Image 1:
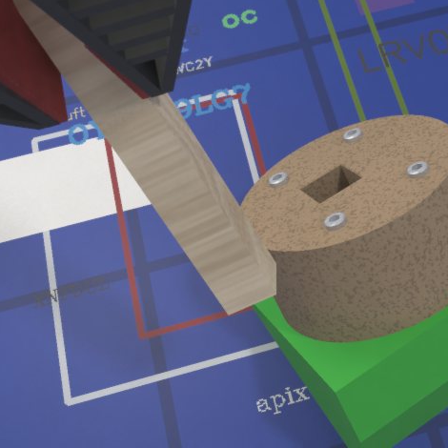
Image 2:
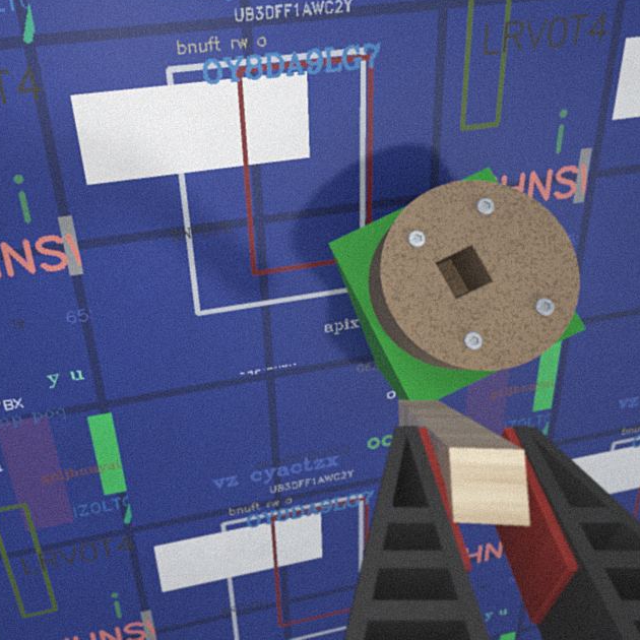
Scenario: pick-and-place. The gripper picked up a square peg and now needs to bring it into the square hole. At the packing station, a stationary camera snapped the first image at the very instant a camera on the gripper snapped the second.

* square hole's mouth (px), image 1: (330, 182)
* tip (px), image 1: (252, 288)
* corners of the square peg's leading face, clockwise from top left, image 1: (230, 283), (276, 263), (276, 294), (228, 315)
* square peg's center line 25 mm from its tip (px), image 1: (185, 187)
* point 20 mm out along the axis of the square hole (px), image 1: (296, 107)
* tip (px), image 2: (419, 419)
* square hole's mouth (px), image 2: (464, 271)
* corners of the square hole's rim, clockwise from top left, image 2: (435, 262), (472, 244), (493, 281), (456, 298)
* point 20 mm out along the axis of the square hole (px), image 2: (488, 258)
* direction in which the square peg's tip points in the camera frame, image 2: [0.17, 0.16, 0.97]
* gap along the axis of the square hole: 4.3 mm
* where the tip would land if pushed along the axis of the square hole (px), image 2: (415, 418)
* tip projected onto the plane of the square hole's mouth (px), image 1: (262, 306)
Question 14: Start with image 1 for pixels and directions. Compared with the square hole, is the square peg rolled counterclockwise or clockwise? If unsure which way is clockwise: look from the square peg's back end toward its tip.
clockwise
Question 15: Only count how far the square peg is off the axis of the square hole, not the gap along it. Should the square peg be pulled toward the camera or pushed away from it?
pushed
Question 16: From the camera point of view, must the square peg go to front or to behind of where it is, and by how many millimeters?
To behind, 35.0 mm
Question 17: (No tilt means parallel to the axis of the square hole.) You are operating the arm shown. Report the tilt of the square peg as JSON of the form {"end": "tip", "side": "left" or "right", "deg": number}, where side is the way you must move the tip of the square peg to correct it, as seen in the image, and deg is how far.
{"end": "tip", "side": "left", "deg": 5}
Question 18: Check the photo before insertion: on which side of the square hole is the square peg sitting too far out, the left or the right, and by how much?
The left, 23.7 mm
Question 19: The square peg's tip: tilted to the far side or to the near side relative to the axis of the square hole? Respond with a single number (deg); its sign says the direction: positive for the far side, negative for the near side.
1
